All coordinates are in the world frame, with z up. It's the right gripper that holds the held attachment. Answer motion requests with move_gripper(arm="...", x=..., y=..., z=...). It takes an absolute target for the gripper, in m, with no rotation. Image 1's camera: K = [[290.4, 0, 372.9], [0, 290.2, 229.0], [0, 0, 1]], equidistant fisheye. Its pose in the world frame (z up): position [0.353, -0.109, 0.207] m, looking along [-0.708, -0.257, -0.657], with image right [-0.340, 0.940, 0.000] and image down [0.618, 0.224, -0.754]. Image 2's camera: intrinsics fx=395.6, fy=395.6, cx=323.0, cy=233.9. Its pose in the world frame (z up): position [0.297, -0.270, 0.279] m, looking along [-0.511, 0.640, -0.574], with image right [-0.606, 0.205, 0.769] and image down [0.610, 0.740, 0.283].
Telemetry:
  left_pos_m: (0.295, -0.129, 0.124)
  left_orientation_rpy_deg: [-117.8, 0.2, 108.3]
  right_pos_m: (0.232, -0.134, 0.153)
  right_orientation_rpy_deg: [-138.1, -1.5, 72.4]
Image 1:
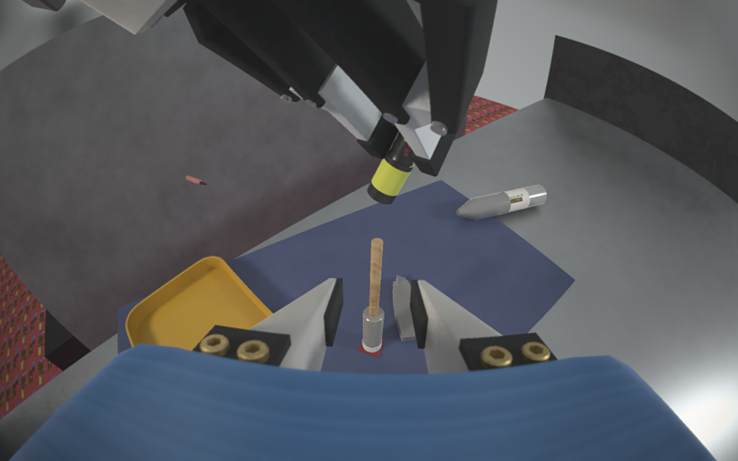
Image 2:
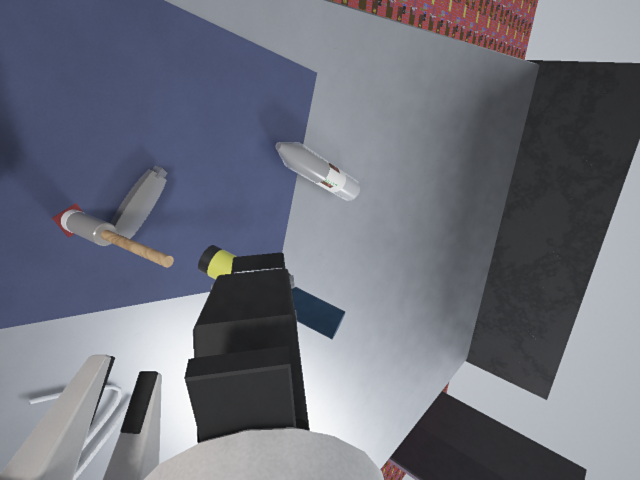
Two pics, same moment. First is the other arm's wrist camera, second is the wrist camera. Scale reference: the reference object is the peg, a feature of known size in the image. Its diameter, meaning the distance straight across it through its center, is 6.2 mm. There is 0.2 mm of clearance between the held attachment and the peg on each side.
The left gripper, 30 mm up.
move_gripper(arm="left", x=0.295, y=-0.129, z=0.154)
